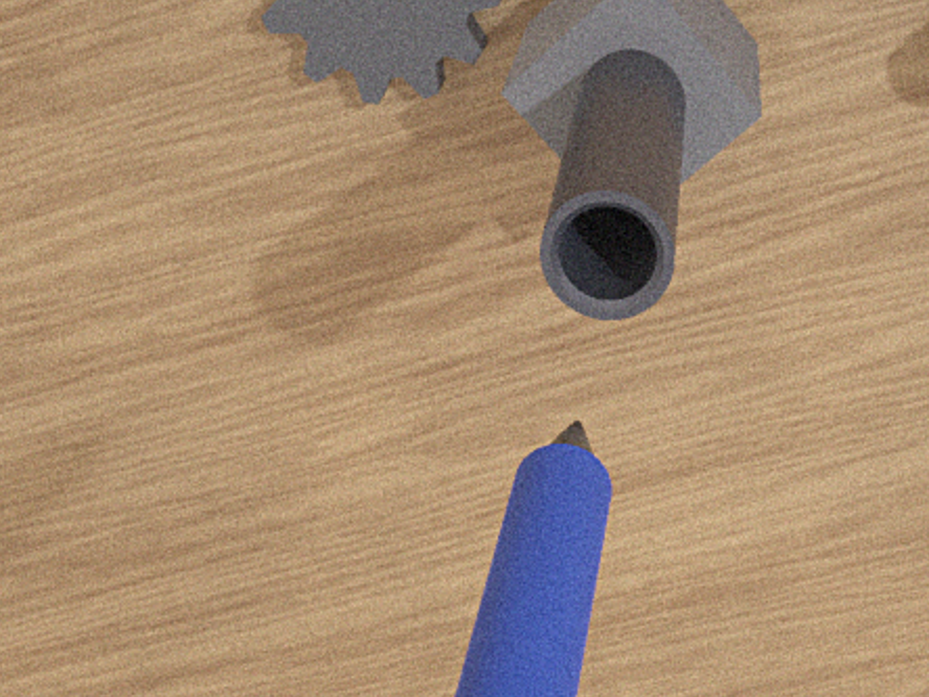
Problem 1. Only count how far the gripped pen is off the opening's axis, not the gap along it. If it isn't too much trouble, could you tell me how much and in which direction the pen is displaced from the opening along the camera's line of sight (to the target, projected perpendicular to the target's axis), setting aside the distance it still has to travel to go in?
1.7 mm toward the camera
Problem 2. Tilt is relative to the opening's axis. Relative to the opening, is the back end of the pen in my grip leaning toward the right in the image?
No
